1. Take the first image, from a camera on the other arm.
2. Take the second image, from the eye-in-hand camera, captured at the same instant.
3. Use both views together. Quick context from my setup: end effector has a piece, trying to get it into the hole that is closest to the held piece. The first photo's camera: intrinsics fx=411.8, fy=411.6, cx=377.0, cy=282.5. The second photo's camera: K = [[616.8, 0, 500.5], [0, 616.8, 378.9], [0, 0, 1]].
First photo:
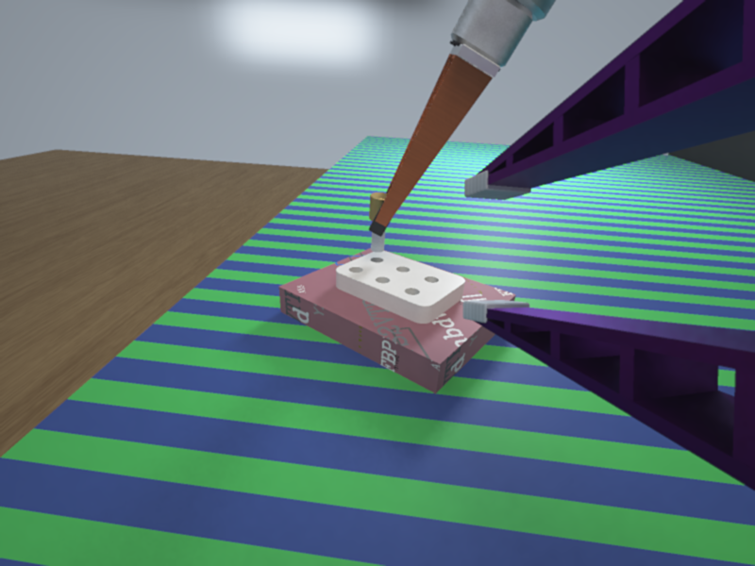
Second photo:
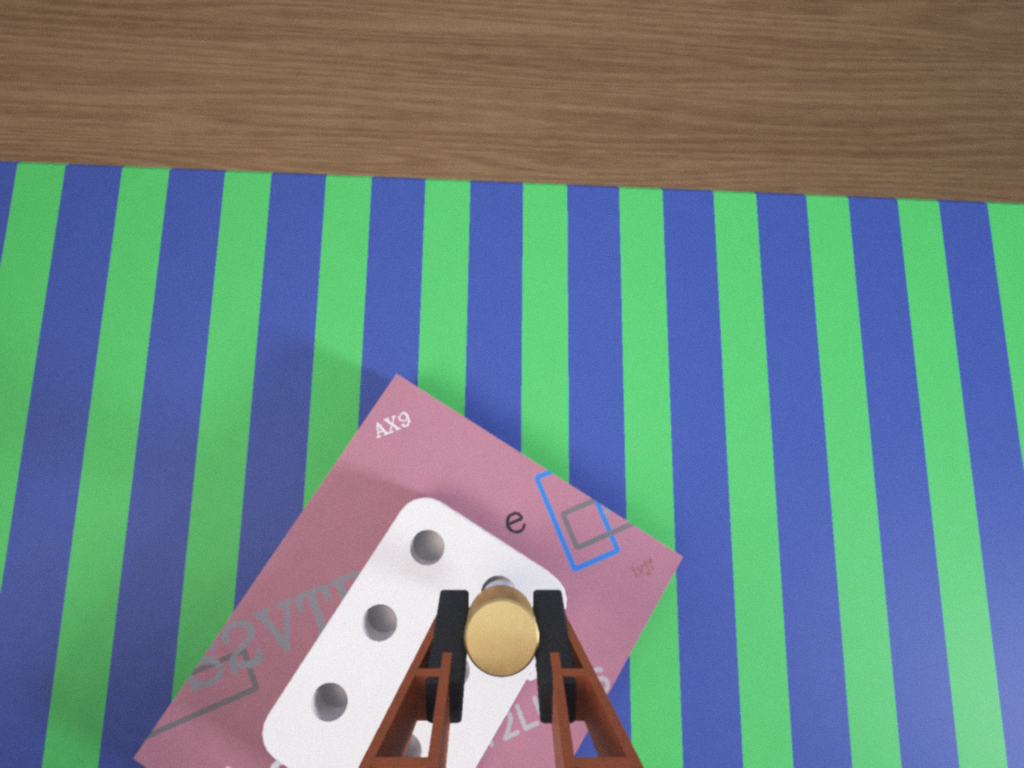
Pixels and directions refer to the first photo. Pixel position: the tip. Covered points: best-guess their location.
(377, 249)

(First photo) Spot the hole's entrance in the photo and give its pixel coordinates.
(376, 259)

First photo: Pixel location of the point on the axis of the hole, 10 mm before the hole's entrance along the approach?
(377, 248)

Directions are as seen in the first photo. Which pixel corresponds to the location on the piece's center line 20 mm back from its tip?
(379, 225)

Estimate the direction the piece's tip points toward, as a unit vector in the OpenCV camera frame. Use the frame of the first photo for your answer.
[-0.06, 0.87, 0.49]

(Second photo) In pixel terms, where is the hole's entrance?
(498, 593)

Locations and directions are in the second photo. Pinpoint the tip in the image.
(499, 598)

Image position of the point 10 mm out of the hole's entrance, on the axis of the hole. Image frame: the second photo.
(500, 599)

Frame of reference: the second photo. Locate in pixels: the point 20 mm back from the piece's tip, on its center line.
(500, 614)

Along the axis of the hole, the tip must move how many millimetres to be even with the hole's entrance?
8.6 mm

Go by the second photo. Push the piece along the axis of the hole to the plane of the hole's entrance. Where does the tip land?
(498, 593)

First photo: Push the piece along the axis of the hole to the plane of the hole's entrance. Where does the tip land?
(376, 259)

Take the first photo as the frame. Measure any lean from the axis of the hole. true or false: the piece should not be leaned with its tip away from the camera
true

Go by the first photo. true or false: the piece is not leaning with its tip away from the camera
false

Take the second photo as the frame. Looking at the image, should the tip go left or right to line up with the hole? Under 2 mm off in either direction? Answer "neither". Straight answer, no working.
neither

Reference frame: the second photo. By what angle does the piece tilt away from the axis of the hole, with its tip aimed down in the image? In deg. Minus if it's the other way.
-1
